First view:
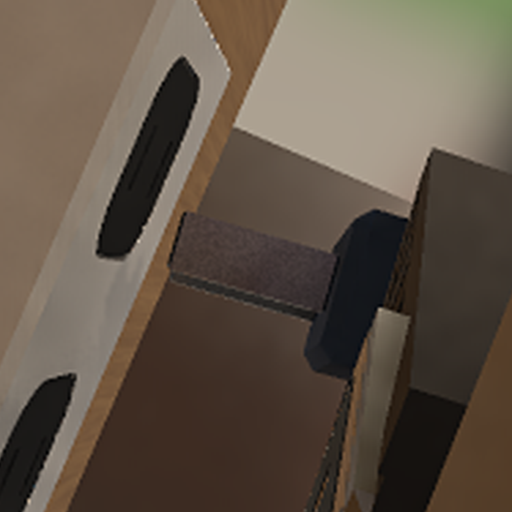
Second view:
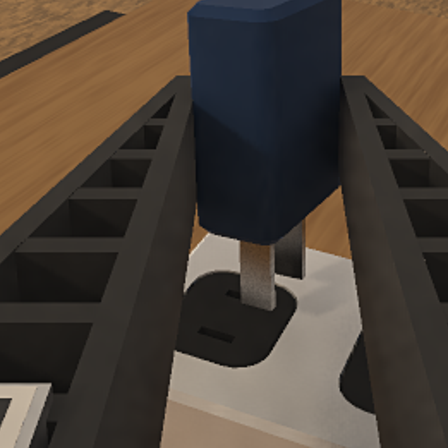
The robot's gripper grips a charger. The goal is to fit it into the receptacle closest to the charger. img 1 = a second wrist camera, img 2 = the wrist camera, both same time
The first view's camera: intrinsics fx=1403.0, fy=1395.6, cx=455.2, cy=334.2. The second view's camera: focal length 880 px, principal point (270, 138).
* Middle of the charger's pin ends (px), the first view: (175, 247)
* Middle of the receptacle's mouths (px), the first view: (151, 164)
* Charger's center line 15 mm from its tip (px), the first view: (310, 286)
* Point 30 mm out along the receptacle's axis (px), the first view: (415, 276)
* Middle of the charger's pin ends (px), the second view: (274, 291)
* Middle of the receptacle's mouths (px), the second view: (229, 315)
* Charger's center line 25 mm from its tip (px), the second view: (271, 169)
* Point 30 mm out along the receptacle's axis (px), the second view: (237, 177)
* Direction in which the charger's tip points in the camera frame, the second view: [0.02, 0.94, 0.35]
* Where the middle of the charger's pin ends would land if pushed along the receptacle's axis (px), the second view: (272, 312)
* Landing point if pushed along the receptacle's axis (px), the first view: (131, 228)
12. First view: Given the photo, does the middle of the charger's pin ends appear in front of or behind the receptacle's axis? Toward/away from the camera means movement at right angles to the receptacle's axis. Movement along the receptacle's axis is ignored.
Behind
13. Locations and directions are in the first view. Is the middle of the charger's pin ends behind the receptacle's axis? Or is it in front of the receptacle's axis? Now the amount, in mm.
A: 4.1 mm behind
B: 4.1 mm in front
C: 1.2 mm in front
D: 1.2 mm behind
A
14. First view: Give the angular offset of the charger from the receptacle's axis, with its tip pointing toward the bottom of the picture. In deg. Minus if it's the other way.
7
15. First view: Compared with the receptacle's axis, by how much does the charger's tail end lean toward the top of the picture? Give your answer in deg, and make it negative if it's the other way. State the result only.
7
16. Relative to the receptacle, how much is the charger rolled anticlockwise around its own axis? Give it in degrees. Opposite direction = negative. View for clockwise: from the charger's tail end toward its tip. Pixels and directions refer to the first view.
-7
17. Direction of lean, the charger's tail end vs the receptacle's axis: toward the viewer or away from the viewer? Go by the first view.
Away
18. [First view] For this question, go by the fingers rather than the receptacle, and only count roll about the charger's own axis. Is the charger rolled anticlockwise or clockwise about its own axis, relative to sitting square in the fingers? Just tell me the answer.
Clockwise
